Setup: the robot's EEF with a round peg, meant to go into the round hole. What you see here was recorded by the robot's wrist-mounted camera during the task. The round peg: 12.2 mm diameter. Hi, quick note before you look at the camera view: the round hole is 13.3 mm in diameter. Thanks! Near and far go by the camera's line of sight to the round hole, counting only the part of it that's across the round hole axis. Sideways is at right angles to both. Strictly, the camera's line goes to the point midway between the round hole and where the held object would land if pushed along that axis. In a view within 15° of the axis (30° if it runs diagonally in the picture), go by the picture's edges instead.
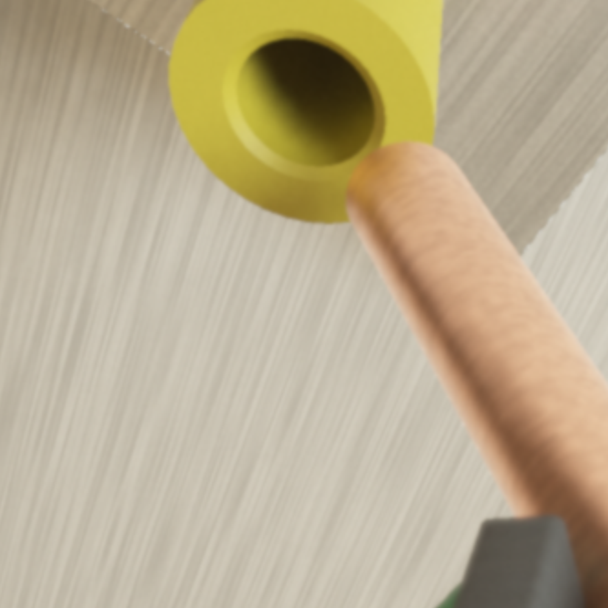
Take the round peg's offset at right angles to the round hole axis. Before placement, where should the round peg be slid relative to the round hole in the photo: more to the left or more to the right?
It should be slid more to the left.
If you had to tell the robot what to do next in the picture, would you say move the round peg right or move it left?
I'd say move it left.
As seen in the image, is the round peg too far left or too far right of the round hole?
Too far right
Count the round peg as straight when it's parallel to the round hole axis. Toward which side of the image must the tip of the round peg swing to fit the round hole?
Right
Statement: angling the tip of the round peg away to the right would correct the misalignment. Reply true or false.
true
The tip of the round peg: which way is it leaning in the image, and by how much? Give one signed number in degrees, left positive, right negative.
17.7°
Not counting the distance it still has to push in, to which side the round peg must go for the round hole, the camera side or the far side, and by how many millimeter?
To the camera side, 2.3 mm.
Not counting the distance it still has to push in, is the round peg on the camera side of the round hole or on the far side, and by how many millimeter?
On the far side, 2.3 mm.
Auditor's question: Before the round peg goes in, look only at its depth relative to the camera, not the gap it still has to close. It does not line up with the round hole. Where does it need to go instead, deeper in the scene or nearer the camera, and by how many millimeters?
Nearer the camera, 2.3 mm
